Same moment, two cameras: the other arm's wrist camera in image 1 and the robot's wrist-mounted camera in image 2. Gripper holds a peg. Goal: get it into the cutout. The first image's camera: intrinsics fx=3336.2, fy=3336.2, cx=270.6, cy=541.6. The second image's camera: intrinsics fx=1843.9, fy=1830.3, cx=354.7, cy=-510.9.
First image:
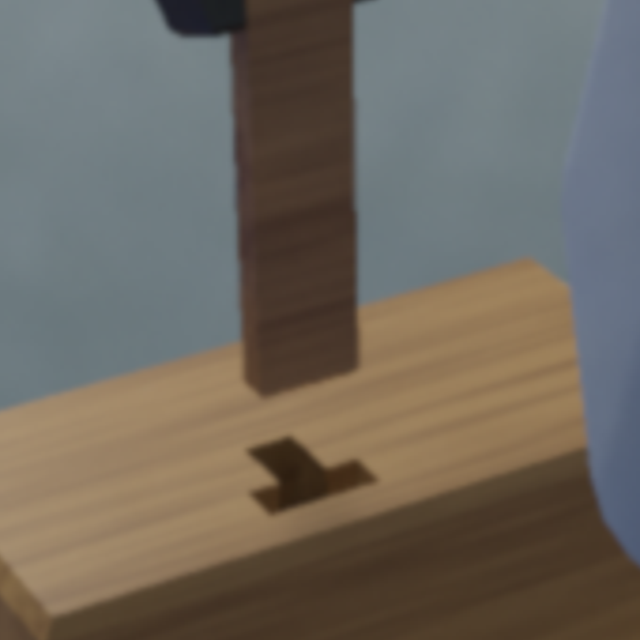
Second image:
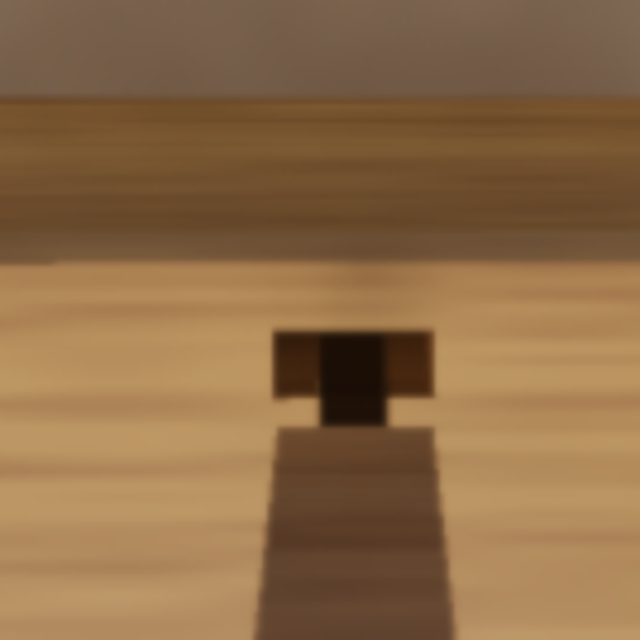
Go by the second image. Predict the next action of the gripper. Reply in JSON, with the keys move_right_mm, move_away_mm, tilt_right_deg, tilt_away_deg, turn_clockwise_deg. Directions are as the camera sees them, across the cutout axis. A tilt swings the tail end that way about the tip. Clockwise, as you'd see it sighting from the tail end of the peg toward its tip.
{"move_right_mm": 0.1, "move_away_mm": -1.5, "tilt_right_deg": 1, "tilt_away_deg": 0, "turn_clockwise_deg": 0}
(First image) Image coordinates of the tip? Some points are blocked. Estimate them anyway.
[284, 365]
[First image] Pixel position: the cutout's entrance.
[296, 469]
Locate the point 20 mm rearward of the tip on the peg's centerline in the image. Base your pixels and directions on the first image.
[277, 138]
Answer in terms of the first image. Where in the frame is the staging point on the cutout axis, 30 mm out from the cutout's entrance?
[282, 135]
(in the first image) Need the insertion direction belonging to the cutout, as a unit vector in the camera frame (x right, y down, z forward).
[0.04, 0.84, 0.55]
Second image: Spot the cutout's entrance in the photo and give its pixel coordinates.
[354, 415]
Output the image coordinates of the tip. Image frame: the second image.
[355, 503]
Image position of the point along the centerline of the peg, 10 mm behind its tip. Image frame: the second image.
[355, 587]
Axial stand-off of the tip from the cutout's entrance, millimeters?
9.0 mm
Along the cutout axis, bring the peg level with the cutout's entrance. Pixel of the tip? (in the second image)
[353, 440]
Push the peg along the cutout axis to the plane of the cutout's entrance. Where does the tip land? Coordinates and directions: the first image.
[288, 461]
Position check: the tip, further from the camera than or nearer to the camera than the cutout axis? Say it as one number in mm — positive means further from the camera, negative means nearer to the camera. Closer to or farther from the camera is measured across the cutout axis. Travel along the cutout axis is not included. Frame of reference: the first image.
1.4
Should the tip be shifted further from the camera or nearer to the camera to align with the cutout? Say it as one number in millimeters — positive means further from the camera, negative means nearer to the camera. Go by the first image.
-1.4
